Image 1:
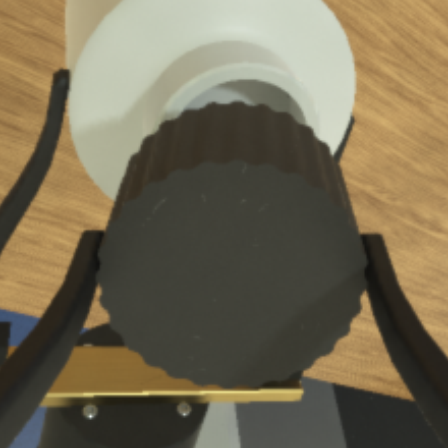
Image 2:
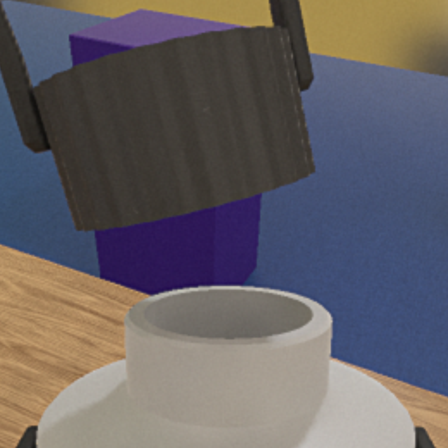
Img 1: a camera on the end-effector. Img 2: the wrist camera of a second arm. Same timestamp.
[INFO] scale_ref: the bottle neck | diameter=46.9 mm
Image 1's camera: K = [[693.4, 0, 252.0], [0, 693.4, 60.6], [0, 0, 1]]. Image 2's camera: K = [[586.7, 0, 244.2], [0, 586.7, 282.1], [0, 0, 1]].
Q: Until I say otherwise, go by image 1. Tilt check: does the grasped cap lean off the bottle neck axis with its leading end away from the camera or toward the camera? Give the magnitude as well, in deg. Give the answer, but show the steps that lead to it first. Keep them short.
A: Leading end at x=233, y=205
20 mm back along its center line: x=232, y=257
If it were straight, that would be at x=256, y=260
The difference has a component of 10.6 px toward the camera
At about 3.88 px/mm, that's 10.6 / 3.88 = 2.7 mm
Its rear end leans asin(2.7 / 20) = 8° that way, so its leading end points away from the camera
=> away, 8°

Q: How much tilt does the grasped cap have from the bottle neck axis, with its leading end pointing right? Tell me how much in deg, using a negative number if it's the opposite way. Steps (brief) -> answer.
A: Leading end at x=233, y=205
20 mm back along its center line: x=232, y=257
If it were straight, that would be at x=256, y=260
The difference has a component of 20.0 px left
At about 4.99 px/mm, that's 20.0 / 4.99 = 4.0 mm
Its rear end leans asin(4.0 / 20) = 12° that way, so its leading end points right
=> 12

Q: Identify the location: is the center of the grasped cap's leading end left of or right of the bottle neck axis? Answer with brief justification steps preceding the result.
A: Leading end at x=233, y=205, bottle neck at x=238, y=145
Gap along the axis ≈ 25.8 mm
Pushed straight on, it lands at x=211, y=150
Its miss has a component of 27.1 px left
Scale that way ≈ 3.82 px/mm
Offset = 27.1 / 3.82 = 7.1 mm
=> left
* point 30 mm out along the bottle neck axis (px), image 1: x=270, y=210
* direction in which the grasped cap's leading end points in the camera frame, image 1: [-0.02, -0.33, 0.94]
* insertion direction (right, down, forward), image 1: [-0.25, -0.37, 0.89]
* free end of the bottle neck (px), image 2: x=228, y=310
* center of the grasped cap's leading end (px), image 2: x=196, y=197
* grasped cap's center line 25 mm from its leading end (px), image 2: x=165, y=77
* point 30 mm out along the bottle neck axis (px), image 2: x=229, y=177
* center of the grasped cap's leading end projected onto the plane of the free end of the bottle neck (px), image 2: x=196, y=313
